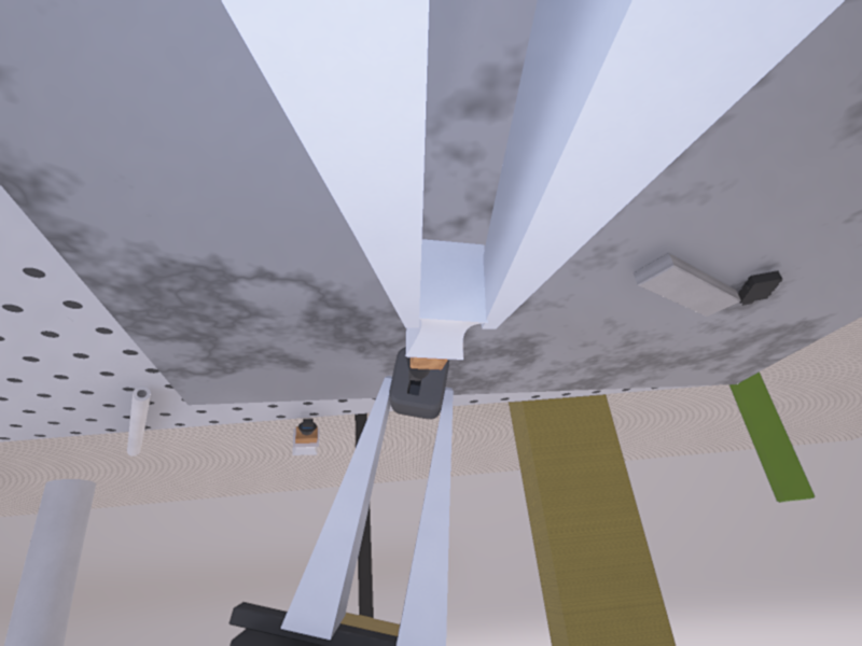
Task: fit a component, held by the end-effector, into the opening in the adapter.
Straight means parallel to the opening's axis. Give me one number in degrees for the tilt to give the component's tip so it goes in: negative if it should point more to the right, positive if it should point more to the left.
-7.1°
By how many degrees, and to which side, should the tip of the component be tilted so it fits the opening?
7.1° to the right
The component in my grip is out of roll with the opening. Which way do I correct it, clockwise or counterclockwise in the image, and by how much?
Clockwise, by 10.0°.
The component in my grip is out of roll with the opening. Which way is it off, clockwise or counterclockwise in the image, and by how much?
Counterclockwise, by 10.0°.
